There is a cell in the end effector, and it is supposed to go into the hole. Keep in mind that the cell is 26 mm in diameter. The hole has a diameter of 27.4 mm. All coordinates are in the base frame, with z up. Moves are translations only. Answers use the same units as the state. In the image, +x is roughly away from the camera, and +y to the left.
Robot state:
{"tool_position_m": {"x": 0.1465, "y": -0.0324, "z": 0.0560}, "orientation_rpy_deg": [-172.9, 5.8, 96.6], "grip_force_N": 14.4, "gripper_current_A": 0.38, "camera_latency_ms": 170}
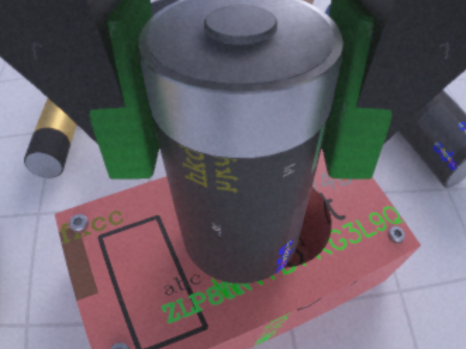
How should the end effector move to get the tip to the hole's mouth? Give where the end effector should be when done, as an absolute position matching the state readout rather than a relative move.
{"x": 0.1538, "y": -0.0409, "z": 0.0530}
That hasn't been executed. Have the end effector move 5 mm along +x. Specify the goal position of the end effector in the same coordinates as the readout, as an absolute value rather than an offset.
{"x": 0.1515, "y": -0.0324, "z": 0.0560}
